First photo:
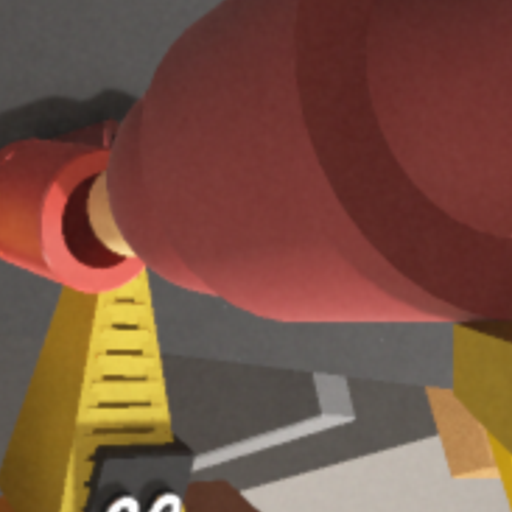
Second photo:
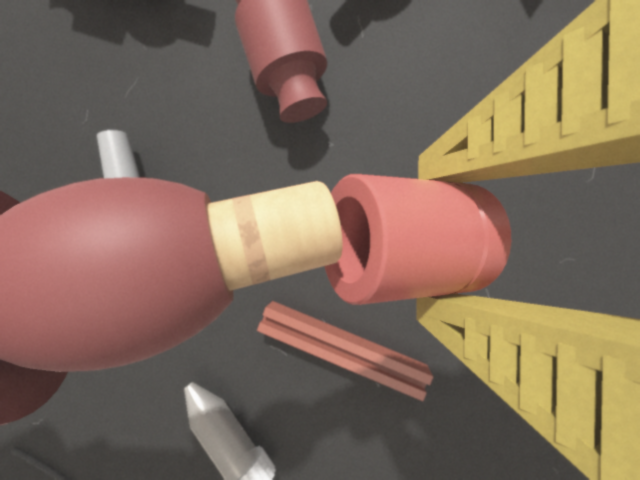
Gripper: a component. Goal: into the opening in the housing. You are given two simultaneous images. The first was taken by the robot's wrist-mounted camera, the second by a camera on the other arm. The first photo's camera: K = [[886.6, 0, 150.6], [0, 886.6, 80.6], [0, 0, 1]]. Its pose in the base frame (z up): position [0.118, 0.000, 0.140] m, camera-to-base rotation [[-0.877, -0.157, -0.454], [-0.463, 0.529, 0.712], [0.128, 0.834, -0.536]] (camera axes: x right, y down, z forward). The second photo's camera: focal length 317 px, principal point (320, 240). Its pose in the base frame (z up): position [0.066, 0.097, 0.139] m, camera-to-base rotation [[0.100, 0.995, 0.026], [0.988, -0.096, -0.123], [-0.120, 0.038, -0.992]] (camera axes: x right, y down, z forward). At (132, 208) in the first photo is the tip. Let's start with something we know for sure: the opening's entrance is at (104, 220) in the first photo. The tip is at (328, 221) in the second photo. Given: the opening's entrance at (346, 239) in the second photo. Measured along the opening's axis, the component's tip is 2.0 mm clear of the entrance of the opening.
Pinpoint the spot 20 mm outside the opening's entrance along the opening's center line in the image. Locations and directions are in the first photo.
(192, 242)
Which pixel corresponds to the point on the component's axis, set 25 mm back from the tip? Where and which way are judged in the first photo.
(211, 180)
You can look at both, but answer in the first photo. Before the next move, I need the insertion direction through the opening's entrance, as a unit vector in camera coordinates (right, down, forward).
[-0.54, 0.00, 0.84]
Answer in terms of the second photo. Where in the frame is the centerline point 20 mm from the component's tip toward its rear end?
(193, 253)
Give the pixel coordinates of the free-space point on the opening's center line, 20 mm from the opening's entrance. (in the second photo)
(204, 241)
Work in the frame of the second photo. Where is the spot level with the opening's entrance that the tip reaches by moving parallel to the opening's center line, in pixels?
(339, 221)
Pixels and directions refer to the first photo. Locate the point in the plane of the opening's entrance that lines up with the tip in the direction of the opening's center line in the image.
(124, 206)
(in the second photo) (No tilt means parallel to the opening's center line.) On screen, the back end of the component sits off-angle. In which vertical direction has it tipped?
Down
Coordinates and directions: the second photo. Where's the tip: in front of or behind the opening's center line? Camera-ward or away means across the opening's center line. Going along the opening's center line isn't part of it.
Behind
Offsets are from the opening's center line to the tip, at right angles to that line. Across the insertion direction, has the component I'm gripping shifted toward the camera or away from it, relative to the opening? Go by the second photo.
It has shifted away from the camera.
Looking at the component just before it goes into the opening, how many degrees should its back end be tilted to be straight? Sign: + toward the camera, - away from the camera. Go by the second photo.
+12°
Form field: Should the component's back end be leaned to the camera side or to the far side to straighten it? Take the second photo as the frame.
The back end should be leaned 12° to the camera side.
